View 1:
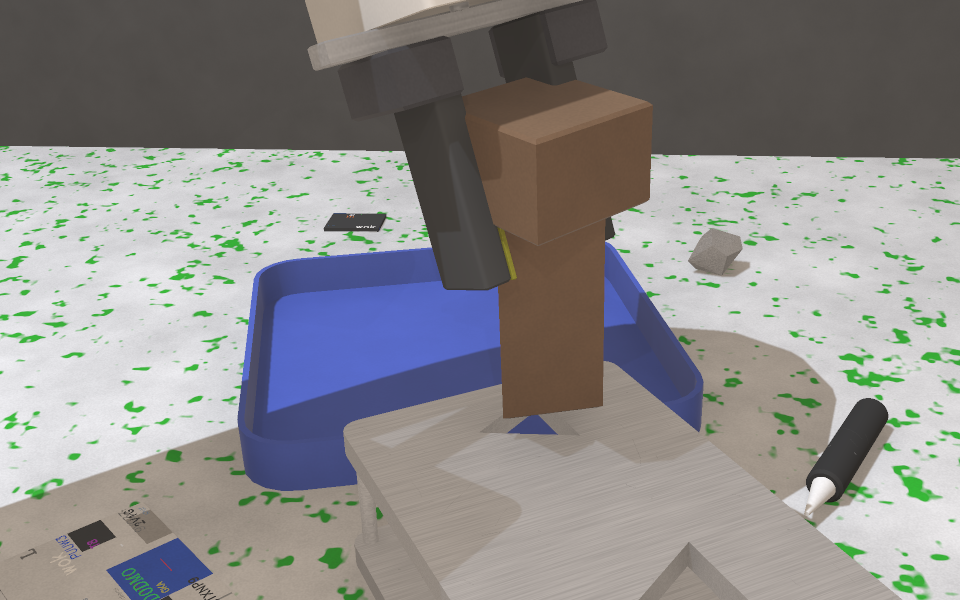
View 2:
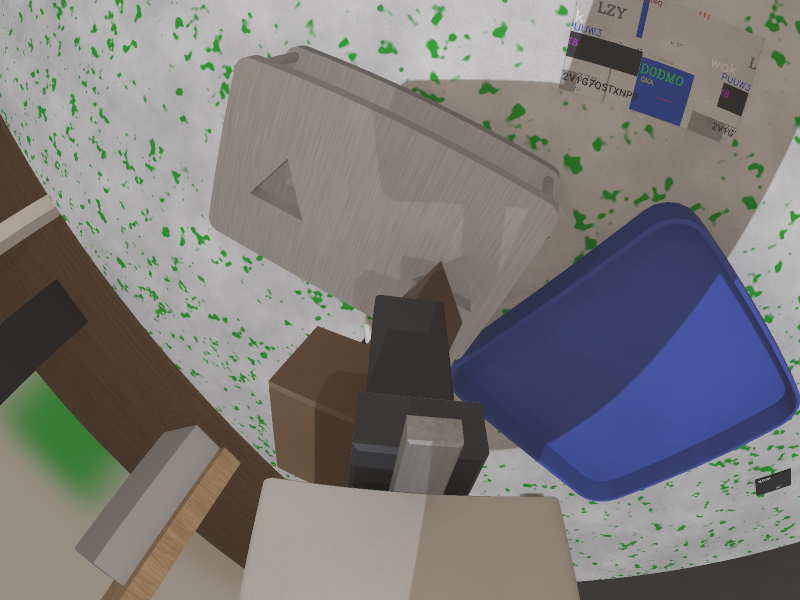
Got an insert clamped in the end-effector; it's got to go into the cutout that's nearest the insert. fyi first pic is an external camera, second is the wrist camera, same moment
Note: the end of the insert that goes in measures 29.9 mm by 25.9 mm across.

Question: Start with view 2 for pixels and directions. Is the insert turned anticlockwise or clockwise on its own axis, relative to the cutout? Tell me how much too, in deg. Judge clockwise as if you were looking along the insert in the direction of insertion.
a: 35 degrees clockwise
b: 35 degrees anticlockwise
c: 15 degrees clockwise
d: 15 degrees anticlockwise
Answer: d
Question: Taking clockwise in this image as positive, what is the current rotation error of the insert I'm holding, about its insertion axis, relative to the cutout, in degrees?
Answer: -15°
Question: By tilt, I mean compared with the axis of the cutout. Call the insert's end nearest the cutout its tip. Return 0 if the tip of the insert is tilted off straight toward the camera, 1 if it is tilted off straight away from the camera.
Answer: 1
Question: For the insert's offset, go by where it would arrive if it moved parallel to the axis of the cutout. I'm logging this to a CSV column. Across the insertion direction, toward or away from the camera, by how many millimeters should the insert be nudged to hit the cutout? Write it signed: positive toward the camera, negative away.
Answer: 3.4
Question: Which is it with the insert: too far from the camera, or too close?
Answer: Too far from the camera, 3.4 mm.
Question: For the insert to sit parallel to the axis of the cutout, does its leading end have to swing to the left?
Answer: yes
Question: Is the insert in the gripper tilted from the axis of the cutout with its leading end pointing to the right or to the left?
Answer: right
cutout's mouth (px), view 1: (531, 418)
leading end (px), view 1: (547, 398)
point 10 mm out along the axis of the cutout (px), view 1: (530, 390)
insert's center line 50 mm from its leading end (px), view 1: (544, 249)
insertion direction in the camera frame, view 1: [0.03, 0.91, 0.42]
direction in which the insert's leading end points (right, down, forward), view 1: [0.04, 0.88, 0.48]
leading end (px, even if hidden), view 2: (434, 294)
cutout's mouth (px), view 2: (449, 282)
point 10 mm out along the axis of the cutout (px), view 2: (444, 295)
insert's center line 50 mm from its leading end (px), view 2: (390, 366)
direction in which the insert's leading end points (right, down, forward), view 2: [0.36, -0.50, 0.79]
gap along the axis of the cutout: 8.1 mm
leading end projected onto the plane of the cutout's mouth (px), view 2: (438, 284)
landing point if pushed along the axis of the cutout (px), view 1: (547, 421)
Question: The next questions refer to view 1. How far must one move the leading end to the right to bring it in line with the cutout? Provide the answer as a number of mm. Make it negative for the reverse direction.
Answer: -4.9
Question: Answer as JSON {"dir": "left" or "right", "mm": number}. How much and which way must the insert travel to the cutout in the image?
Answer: {"dir": "left", "mm": 4.9}
